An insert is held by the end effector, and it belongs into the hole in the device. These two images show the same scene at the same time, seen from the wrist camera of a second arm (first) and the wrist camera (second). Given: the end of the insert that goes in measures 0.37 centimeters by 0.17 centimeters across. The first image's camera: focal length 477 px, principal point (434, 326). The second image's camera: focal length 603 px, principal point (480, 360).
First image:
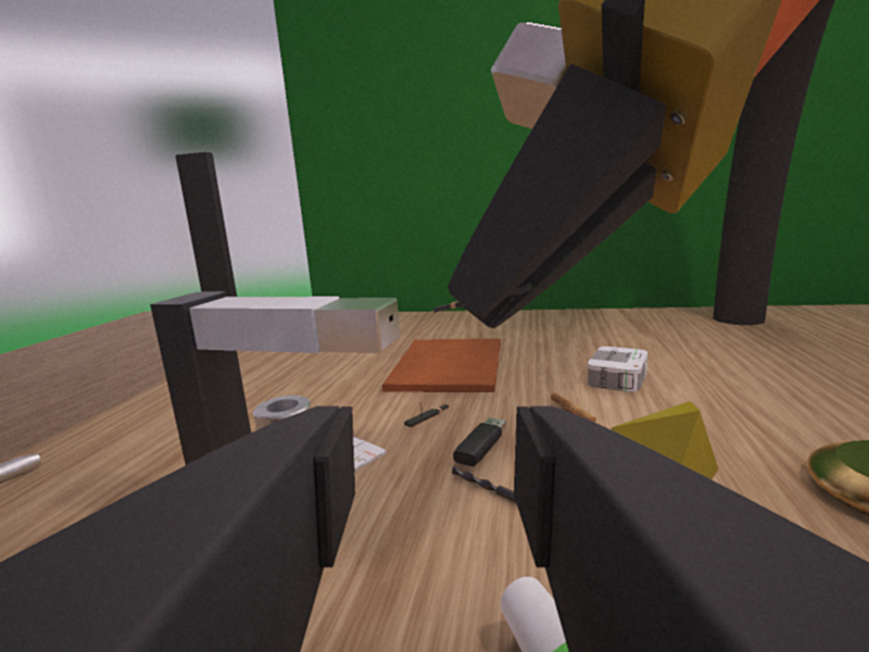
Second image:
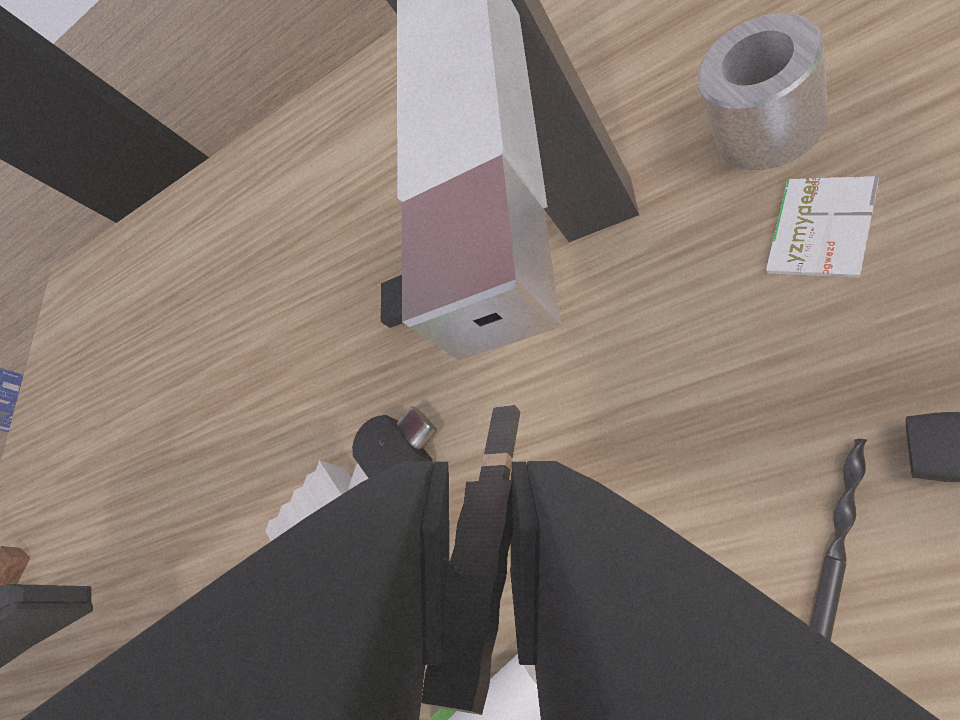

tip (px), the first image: (435, 309)
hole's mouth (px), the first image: (391, 318)
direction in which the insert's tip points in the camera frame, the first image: [-0.86, 0.19, 0.47]
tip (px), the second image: (506, 409)
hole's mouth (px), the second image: (487, 319)
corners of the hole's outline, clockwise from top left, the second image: (473, 320), (495, 312), (502, 318), (480, 326)
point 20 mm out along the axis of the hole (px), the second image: (497, 434)
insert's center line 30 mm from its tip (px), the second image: (466, 625)
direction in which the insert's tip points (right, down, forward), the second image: [0.18, -0.80, 0.57]
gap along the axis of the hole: 18 mm
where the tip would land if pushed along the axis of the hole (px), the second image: (497, 305)
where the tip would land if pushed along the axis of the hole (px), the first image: (393, 309)
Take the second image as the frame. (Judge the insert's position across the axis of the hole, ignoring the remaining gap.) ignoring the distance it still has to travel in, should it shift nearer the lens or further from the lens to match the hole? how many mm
further from the lens, 4 mm
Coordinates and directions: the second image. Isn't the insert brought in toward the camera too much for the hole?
Yes
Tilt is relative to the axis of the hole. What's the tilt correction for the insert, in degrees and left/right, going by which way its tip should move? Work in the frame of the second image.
13.6° left
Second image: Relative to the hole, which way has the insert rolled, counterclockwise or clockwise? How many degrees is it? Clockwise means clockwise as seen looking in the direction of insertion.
clockwise, 1.0°
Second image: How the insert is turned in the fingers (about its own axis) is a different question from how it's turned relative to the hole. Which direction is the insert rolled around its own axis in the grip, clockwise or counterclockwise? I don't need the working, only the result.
counterclockwise
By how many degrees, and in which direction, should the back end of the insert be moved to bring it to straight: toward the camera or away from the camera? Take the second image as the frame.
9.4°, away from the camera
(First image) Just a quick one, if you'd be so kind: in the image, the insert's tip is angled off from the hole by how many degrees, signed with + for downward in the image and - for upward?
+12.0°
